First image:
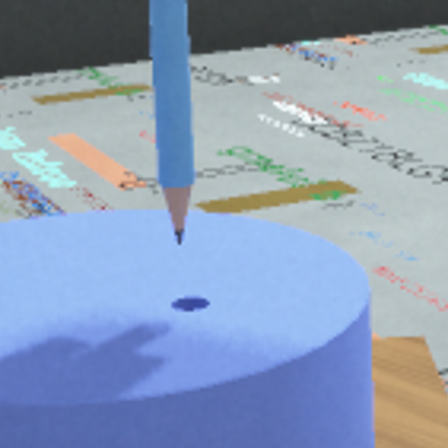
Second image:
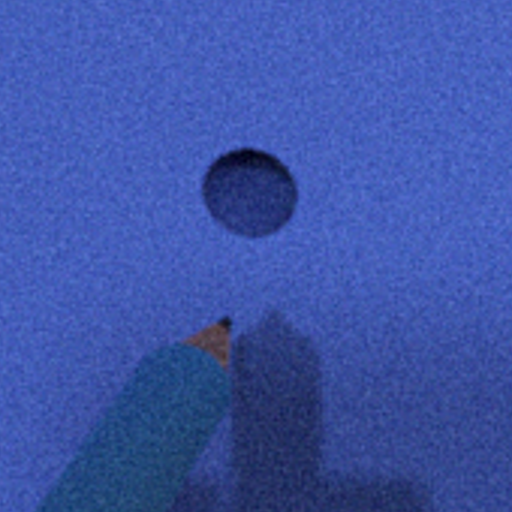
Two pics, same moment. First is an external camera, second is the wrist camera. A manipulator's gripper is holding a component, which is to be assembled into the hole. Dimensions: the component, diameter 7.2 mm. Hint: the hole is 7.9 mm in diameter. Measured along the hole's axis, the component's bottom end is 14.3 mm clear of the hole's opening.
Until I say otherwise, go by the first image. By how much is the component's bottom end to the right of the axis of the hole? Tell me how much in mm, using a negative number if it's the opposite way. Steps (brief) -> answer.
Leading end at (179, 243), hole at (190, 303)
Gap along the axis ≈ 14.3 mm
Pushed straight in, it lands at (183, 313)
Its miss has a component of 7.5 px left
Scale that way ≈ 5.01 px/mm
Offset = 7.5 / 5.01 = 1.5 mm
Answer: -1.5
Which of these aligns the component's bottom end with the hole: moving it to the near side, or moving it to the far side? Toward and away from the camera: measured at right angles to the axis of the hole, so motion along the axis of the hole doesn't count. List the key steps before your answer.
The first image: leading end at (179, 243), hole at (190, 303)
The second image: leading end at (227, 320), hole at (249, 193)
Let g be the gap along the axis, d the offset away from the first image's camera, and s the offset to the right in the first image
s ≈ -1.5 mm
In the first image it looks 11.7 mm out along the axis: 0.94 g + 0.34 d = 11.7
In the second image it looks 4.3 mm across the axis (right is positive): -0.95 d + 0.32 s = 4.3
Solving: g = 14.3 mm, d = -5.0 mm
Answer: Far side
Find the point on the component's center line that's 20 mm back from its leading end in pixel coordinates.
(174, 144)
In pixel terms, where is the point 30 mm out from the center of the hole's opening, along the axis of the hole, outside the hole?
(183, 159)
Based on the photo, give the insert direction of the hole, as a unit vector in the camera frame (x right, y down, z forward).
[0.05, 0.99, 0.15]
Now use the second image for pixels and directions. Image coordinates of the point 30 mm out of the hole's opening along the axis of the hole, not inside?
(140, 345)
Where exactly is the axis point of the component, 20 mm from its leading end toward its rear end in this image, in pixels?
(150, 436)
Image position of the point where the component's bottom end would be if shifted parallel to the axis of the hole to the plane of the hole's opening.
(274, 250)
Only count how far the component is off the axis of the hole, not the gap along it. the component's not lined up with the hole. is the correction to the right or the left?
to the left
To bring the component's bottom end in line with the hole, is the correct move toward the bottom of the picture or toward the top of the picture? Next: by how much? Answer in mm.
Up, 5.0 mm
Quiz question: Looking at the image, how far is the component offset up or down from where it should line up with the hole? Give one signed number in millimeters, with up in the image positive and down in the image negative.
-5.0 mm
